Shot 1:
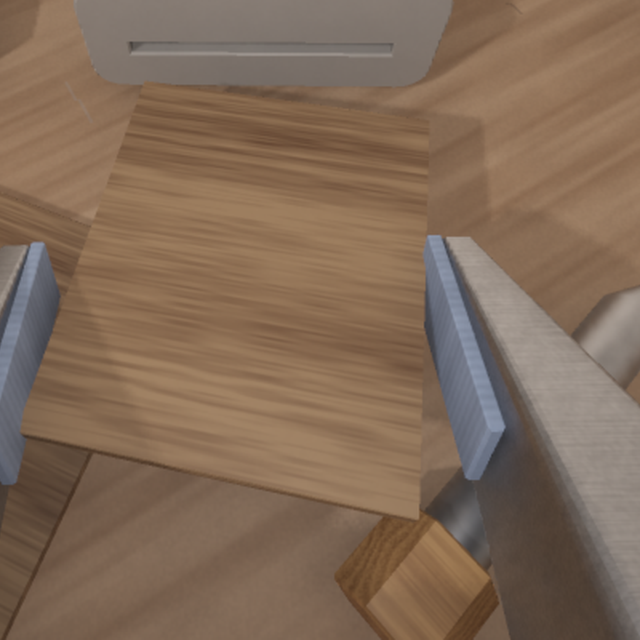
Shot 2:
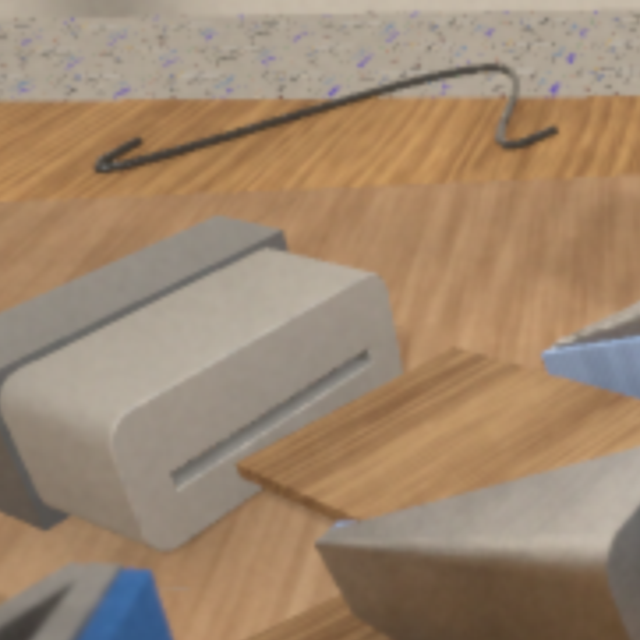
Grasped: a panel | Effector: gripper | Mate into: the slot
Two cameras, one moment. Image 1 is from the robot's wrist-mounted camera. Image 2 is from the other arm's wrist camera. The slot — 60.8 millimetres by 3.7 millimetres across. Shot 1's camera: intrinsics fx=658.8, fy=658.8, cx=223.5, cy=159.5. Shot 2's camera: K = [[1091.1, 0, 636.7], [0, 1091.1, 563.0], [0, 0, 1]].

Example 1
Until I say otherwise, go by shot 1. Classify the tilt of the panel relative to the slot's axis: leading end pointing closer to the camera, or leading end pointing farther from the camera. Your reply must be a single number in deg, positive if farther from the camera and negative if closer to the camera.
6
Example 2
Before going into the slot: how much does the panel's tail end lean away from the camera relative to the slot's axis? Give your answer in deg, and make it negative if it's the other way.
-6
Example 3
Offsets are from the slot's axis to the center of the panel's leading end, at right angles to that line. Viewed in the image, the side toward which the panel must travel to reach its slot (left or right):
Left
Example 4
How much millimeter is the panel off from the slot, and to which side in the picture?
4.9 mm to the right
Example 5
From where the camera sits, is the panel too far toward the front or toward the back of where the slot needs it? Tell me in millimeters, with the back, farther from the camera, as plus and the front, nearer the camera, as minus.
-3.9 mm
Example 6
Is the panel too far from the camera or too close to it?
Too close to the camera, by 3.9 mm.
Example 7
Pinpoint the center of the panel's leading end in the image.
(282, 104)
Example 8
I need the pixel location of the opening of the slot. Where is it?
(260, 49)
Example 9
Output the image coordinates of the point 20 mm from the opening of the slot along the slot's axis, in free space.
(259, 120)
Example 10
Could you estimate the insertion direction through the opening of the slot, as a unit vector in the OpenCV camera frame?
[0.03, -0.86, 0.51]
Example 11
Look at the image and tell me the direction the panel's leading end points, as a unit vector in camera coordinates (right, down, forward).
[0.20, -0.80, 0.57]
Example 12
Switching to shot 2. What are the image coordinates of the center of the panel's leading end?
(354, 407)
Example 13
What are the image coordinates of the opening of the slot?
(280, 413)
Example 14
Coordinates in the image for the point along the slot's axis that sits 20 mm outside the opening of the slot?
(348, 435)
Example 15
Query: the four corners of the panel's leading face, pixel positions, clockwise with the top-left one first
(234, 463), (453, 346), (456, 359), (239, 476)
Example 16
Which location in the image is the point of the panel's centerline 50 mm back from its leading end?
(514, 464)
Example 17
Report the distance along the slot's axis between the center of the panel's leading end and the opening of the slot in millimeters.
18.5 mm
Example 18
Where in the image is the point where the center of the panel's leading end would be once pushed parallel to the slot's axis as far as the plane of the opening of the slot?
(291, 388)
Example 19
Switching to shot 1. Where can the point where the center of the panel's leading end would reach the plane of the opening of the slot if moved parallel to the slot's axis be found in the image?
(281, 37)
